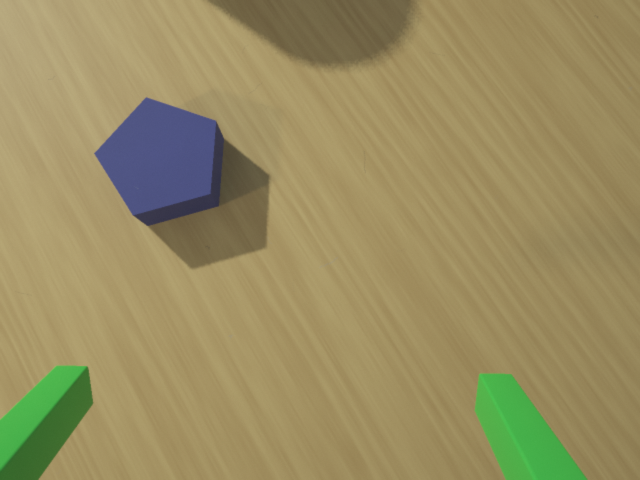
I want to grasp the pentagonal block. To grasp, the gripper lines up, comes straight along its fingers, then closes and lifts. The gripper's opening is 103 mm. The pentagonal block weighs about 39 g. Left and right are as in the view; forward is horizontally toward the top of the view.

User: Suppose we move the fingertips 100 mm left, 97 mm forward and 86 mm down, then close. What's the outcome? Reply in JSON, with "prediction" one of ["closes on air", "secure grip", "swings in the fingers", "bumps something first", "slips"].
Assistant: {"prediction": "bumps something first"}

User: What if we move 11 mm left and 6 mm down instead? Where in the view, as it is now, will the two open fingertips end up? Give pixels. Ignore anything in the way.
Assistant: [62, 384] and [431, 391]

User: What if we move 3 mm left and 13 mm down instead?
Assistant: [100, 383] and [452, 390]

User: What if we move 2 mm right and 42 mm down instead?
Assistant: [150, 378] and [448, 384]

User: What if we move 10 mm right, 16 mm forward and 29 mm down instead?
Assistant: [165, 330] and [479, 336]

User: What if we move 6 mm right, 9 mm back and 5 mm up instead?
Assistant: [100, 425] and [507, 432]
